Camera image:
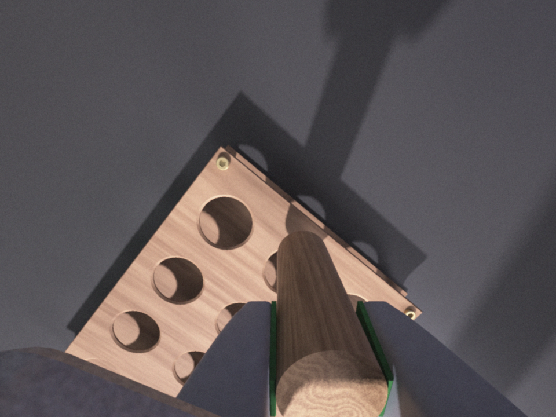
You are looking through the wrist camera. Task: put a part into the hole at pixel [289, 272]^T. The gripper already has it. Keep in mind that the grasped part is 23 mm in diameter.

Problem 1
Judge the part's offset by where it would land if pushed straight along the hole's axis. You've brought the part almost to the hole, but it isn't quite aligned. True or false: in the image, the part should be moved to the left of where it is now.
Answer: True

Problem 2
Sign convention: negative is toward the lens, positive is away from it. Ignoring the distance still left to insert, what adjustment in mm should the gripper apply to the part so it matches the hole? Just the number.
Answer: 13.3

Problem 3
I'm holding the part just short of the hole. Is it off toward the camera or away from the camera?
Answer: It's off toward the camera.
